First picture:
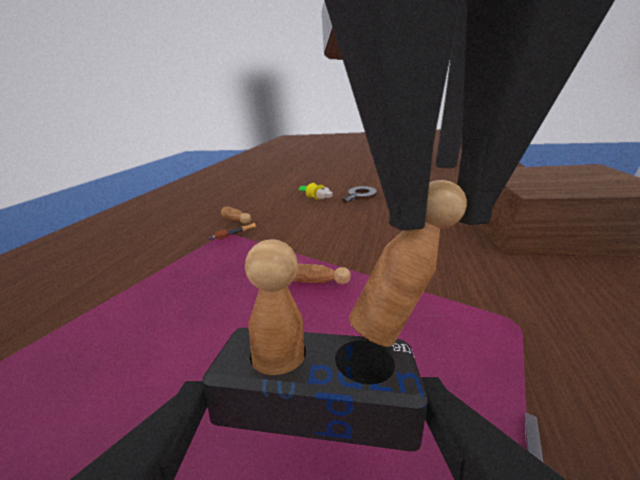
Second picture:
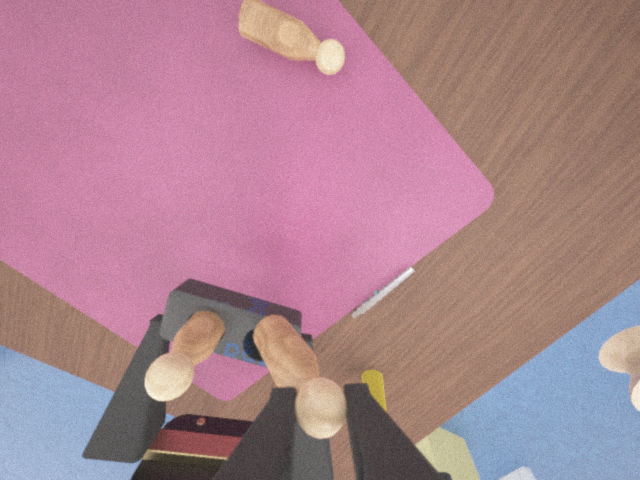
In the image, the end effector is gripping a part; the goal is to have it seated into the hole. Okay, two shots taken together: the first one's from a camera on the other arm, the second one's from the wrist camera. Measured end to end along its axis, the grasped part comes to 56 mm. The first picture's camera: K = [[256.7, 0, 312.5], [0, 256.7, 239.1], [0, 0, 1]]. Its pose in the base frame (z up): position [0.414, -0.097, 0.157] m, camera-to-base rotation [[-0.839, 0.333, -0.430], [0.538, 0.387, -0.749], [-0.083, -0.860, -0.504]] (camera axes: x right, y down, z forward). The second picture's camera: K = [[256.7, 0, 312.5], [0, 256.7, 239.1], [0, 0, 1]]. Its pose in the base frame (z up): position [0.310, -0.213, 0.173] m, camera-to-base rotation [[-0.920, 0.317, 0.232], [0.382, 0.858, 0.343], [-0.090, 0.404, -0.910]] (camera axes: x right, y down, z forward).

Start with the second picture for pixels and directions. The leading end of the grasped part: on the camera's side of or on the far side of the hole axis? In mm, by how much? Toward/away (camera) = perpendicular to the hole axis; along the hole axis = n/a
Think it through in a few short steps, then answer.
The second picture: leading end at [271, 331], hole at [261, 344]
The first picture: leading end at [370, 330], hole at [364, 360]
Let g be the gap along the axis, d the offset away from the second picture's camera, and s the offset to the right in the second picture
s ≈ 2.8 mm
In the second picture it looks -6.4 mm out along the axis: 0.57 g + 0.82 d - 0.01 s = -6.4
In the first picture it looks 9.8 mm out along the axis: 0.75 g - 0.66 d + 0.07 s = 9.8
Solving: g = 3.7 mm, d = -10.3 mm
Answer: 10.3 mm to the camera's side
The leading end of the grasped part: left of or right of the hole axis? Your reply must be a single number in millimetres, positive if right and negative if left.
+2.8
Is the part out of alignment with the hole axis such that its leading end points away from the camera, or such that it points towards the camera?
away
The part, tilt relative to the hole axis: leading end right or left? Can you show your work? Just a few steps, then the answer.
Leading end at [271, 331]
50 mm back along its center line: [324, 411]
If it were straight, that would be at [245, 430]
The difference has a component of 72.2 px right
At about 3.45 px/mm, that's 72.2 / 3.45 = 20.9 mm
Its rear end leans asin(20.9 / 50) = 25° that way, so its leading end points left
Answer: left
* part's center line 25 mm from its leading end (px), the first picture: [404, 268]
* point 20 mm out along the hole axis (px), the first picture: [366, 304]
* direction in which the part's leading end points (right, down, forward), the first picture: [-0.41, 0.89, 0.17]
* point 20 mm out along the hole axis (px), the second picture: [253, 373]
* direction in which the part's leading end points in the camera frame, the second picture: [-0.45, -0.15, 0.88]
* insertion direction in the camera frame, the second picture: [-0.01, -0.20, 0.98]
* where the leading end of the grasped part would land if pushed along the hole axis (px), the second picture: [272, 327]
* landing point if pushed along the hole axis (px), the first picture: [370, 339]
